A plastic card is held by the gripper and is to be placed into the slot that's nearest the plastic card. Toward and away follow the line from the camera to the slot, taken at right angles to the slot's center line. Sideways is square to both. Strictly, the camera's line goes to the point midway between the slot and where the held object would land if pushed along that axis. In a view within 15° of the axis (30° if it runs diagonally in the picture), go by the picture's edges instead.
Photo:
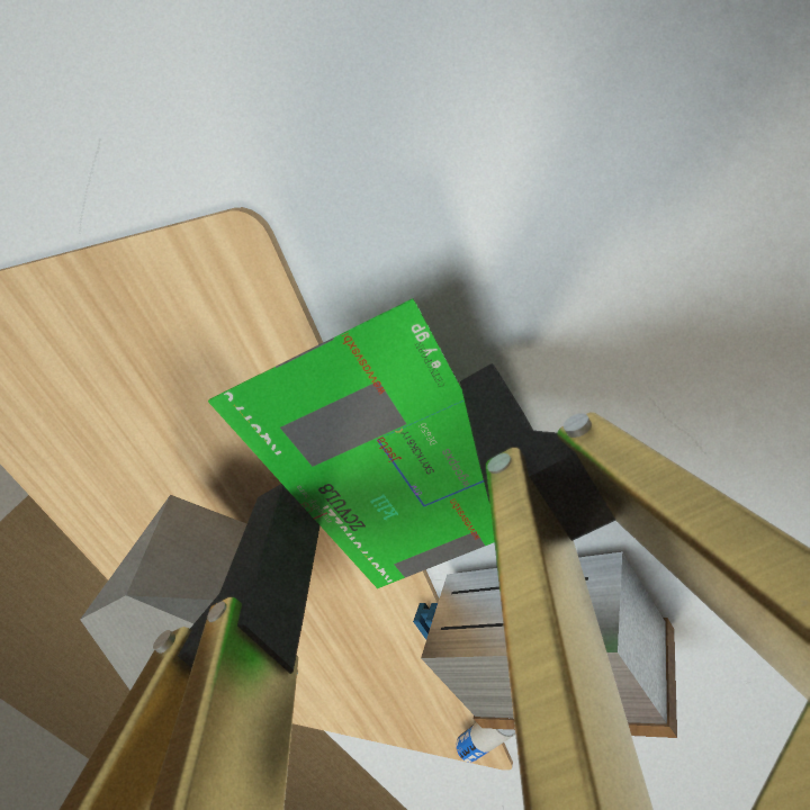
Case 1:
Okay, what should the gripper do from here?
Swing the plastic card's back end 12 degrees away from the camera, pivoting on its tip. Roll it 23 degrees clockwise, as seen from its back end. Then slide it straight in.
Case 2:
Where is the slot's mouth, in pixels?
(507, 624)
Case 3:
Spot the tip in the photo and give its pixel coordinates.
(454, 557)
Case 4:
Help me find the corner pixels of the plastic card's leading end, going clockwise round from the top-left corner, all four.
(381, 585), (530, 526), (531, 528), (381, 587)
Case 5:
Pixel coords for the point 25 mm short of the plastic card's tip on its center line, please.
(420, 510)
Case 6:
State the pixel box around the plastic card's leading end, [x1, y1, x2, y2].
[381, 526, 531, 587]
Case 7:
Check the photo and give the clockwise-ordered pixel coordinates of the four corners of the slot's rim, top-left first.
(443, 626), (581, 617), (580, 621), (442, 630)
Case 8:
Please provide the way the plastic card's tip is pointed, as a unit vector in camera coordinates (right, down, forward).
[0.44, 0.69, 0.57]
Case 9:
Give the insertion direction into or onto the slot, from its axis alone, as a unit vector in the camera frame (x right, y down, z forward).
[0.54, 0.74, 0.40]
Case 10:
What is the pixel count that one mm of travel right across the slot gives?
3.0
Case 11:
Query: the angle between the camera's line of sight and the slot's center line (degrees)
45 degrees
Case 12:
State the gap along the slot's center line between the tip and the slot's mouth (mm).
35.2 mm
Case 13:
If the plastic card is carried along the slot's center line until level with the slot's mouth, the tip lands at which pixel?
(507, 624)
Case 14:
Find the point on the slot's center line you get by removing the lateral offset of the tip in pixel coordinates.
(453, 557)
